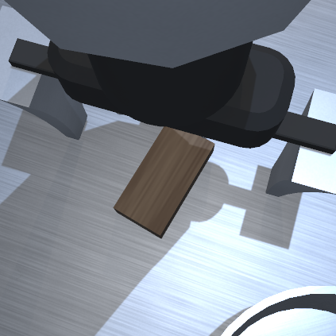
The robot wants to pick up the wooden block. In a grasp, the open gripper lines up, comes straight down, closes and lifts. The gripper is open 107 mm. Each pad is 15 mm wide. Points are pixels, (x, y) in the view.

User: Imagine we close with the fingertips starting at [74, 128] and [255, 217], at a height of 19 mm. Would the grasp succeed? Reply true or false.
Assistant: false
